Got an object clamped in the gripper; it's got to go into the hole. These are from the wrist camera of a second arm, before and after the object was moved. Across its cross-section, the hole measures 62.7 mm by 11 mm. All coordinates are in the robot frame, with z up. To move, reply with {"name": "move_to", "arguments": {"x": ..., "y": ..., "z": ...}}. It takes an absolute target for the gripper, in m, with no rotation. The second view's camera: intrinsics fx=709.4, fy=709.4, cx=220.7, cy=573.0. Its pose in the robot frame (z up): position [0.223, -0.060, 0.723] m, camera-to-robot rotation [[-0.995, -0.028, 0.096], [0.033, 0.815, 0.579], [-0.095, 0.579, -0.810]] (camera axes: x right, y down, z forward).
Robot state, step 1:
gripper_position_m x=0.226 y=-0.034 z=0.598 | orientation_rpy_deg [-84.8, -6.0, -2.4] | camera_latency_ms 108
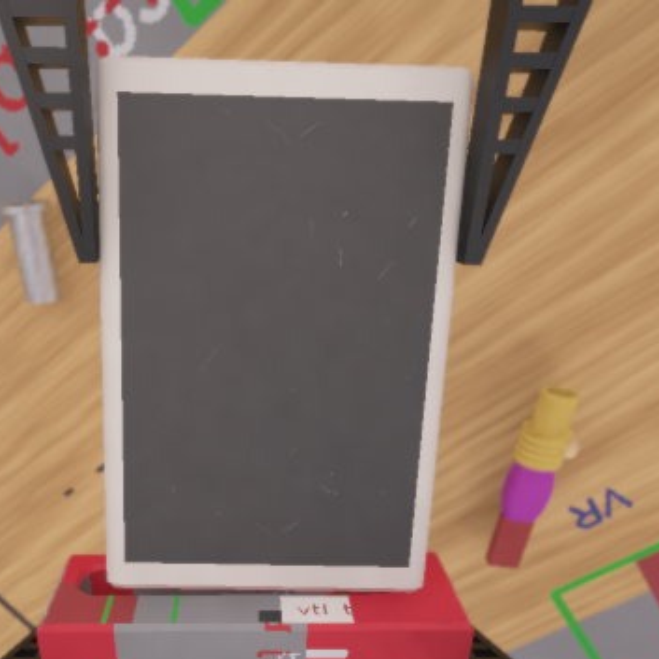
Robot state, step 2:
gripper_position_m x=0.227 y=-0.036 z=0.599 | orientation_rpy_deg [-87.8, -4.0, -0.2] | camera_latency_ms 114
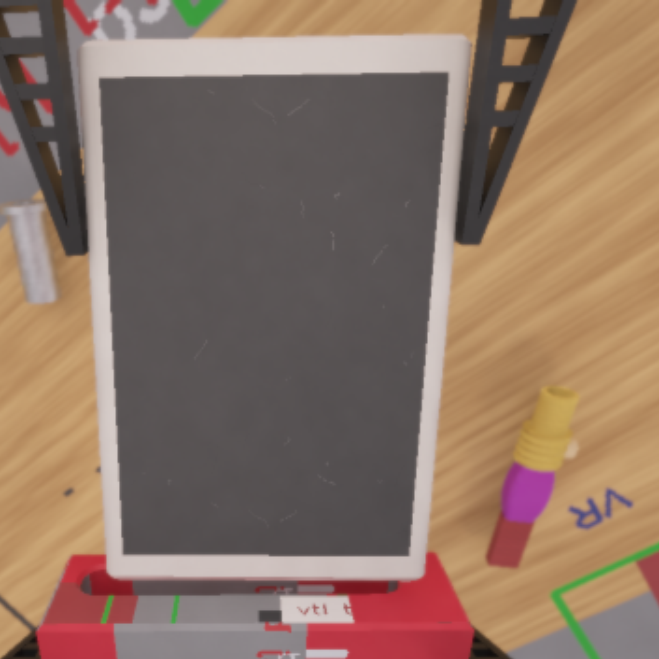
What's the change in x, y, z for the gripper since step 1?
x=0.001 y=-0.002 z=0.001
